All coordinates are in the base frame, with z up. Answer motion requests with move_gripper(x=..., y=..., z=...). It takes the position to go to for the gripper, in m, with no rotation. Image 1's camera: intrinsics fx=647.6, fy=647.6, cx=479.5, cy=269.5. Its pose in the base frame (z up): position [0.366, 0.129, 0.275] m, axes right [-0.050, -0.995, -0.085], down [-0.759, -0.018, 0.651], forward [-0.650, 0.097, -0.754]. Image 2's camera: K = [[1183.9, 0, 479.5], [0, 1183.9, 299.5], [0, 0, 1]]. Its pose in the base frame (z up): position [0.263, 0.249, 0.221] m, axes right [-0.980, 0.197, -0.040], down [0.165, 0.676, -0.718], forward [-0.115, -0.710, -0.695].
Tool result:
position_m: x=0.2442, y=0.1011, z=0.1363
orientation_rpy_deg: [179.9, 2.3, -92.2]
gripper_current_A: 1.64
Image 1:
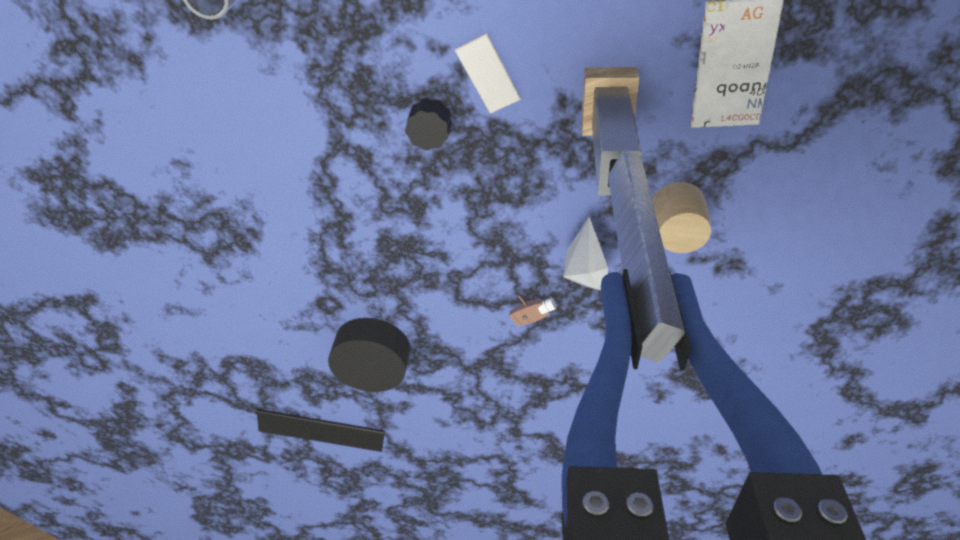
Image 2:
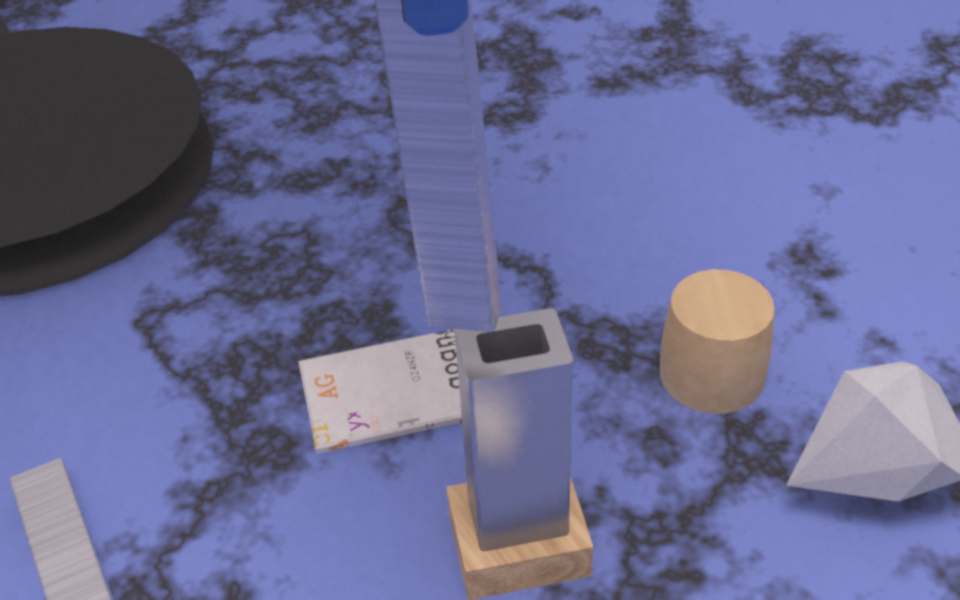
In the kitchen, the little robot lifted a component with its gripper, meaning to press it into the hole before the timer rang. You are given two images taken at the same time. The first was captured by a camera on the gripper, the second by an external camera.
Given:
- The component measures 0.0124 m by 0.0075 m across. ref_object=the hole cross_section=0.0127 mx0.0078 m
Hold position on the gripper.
move_gripper(x=0.2442, y=0.1011, z=0.1363)
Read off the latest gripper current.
1.64 A
